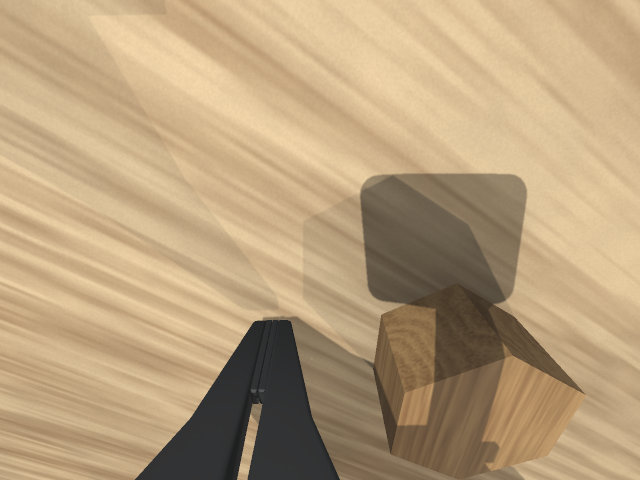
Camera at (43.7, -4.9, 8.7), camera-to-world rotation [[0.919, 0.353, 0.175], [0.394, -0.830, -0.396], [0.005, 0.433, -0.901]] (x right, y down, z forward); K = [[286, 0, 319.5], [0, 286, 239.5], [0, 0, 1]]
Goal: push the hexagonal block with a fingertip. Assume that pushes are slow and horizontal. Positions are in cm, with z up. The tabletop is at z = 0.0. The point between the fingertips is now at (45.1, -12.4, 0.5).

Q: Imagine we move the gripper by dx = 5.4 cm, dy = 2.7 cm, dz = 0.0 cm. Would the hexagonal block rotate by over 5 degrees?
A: Yes.

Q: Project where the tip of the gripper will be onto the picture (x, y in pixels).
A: (438, 316)

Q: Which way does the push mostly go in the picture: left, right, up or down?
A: right

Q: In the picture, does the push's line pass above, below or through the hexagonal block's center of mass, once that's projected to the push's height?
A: Above it
